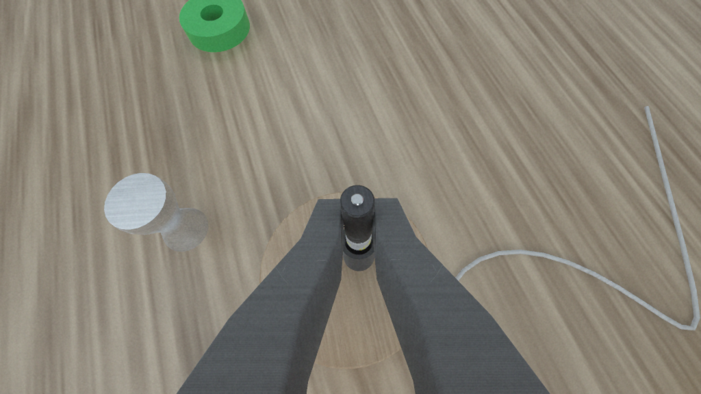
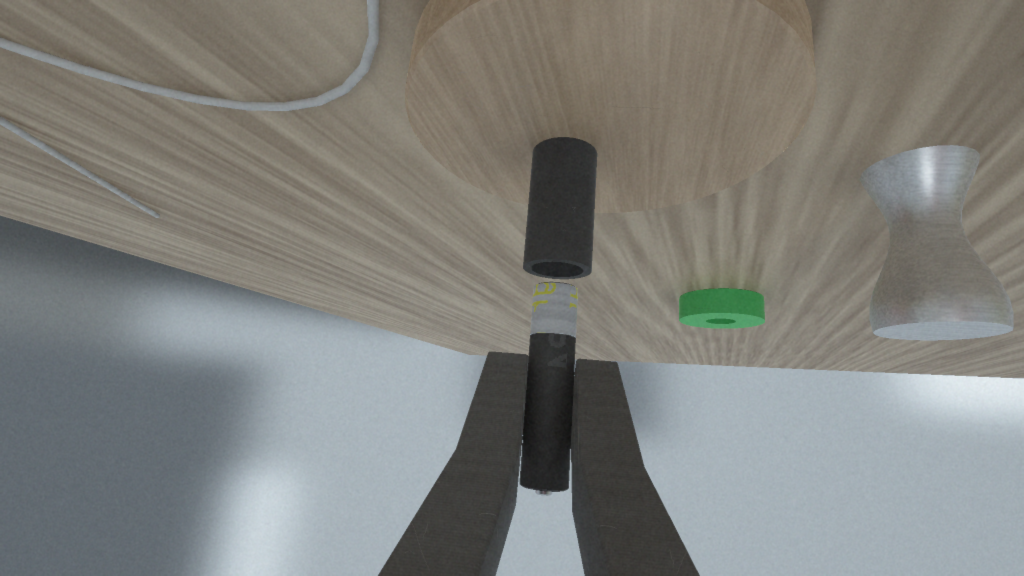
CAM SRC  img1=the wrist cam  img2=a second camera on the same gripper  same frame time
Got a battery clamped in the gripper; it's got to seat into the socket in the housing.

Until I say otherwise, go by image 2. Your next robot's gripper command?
It's lined up and straight, so push it straight in.
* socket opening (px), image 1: (358, 240)
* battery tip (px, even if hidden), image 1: (358, 238)
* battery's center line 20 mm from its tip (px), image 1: (358, 224)
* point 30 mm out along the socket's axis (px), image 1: (358, 219)
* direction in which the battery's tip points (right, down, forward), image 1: [0.03, 0.38, 0.93]
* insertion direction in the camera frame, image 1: [0.02, 0.38, 0.93]
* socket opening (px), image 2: (557, 269)
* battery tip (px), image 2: (555, 287)
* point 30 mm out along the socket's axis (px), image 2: (548, 399)
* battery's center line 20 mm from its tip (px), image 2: (550, 373)
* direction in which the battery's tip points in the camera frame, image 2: [0.08, -0.96, 0.25]
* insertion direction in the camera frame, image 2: [0.09, -0.96, 0.25]
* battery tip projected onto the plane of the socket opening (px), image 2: (556, 269)
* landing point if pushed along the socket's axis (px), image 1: (358, 240)
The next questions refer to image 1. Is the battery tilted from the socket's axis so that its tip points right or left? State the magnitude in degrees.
0 degrees
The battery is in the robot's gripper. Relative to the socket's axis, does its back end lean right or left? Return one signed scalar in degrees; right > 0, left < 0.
0
